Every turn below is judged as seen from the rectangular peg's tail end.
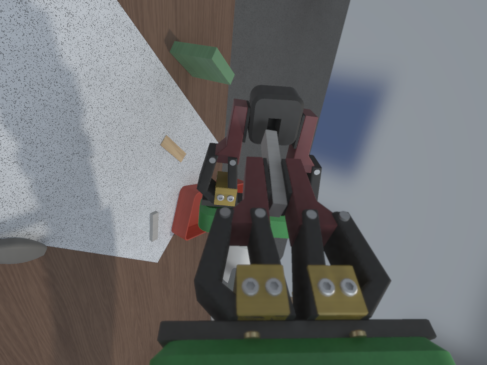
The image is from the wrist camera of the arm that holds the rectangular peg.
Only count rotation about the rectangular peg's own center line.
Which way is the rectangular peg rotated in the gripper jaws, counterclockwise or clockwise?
clockwise
